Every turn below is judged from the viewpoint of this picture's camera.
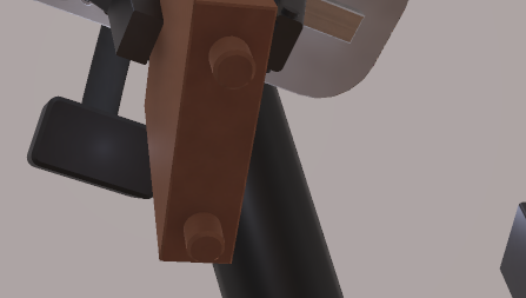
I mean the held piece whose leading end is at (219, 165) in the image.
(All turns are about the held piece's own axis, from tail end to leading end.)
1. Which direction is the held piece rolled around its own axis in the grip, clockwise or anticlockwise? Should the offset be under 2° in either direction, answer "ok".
anticlockwise
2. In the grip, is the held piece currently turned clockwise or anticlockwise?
anticlockwise
